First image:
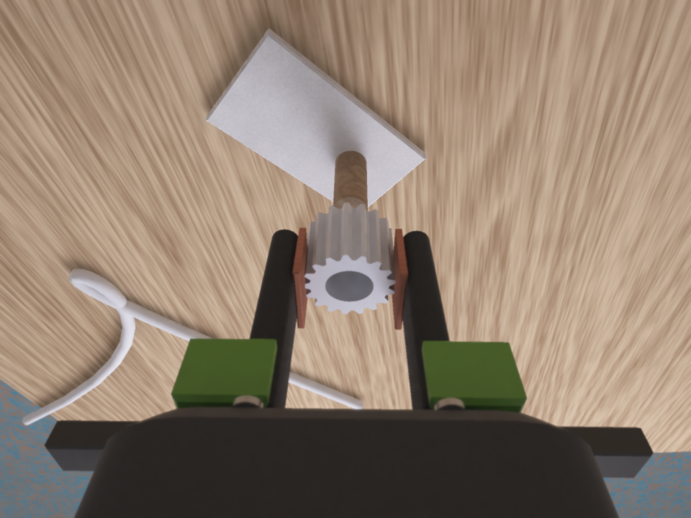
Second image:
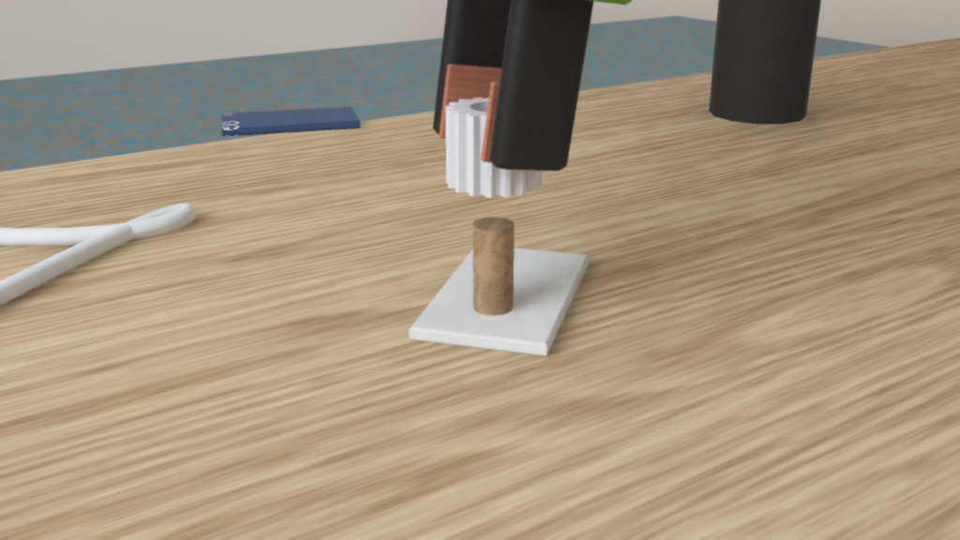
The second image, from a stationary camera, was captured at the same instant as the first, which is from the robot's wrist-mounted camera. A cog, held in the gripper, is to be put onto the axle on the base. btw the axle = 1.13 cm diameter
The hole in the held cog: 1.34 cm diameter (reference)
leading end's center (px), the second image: [494, 183]
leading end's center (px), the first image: [350, 234]
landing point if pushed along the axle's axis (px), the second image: [494, 223]
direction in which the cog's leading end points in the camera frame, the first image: [0.01, -0.74, 0.68]
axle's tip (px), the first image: [350, 210]
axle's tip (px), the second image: [493, 223]
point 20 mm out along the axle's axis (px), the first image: [349, 256]
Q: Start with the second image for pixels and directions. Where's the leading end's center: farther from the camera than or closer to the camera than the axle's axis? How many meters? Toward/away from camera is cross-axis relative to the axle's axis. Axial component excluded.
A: farther, 0.0002 m
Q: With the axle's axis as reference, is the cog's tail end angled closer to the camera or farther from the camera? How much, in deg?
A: 0°
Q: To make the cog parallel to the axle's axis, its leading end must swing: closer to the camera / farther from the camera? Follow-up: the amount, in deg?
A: 0°
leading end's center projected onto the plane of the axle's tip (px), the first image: [350, 209]
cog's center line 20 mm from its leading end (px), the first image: [349, 285]
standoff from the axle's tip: 0.0113 m
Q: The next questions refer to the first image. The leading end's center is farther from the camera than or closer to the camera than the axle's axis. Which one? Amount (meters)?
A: closer, 0.0003 m
